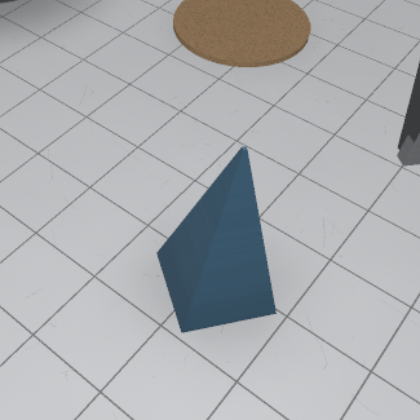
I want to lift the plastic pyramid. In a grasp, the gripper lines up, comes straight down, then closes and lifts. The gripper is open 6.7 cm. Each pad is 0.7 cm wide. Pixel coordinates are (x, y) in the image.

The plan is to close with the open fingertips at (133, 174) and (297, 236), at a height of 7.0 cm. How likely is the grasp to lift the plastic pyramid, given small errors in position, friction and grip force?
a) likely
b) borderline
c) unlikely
c
